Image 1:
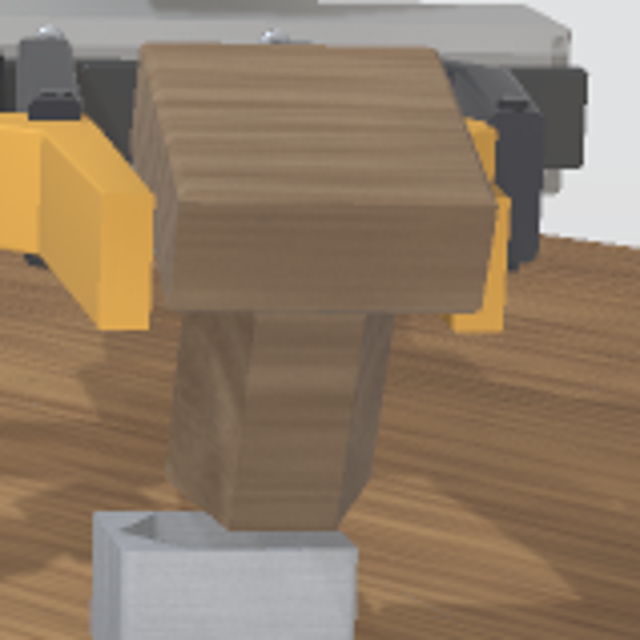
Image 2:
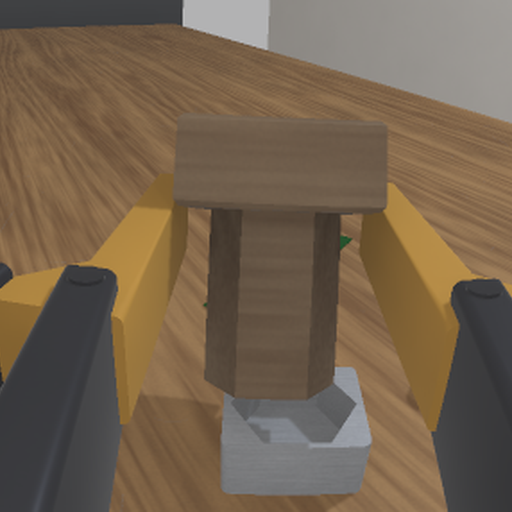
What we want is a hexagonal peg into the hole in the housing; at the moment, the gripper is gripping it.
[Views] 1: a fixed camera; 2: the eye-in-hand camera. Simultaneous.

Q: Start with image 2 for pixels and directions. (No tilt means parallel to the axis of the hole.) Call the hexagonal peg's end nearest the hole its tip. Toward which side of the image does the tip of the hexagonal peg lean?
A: Right

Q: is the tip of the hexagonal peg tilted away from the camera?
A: no

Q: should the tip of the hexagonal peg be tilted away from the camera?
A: yes

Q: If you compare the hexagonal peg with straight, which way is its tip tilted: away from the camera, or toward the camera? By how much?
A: Toward the camera, 25 degrees

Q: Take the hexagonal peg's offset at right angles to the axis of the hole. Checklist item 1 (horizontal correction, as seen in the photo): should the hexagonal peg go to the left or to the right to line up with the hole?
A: Right

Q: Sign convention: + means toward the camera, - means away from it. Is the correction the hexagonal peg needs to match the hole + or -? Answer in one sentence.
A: The correction is -.

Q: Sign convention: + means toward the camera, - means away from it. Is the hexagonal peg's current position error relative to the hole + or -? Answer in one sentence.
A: The error is +.

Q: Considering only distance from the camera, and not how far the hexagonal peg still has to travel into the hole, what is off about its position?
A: It is too close to the camera
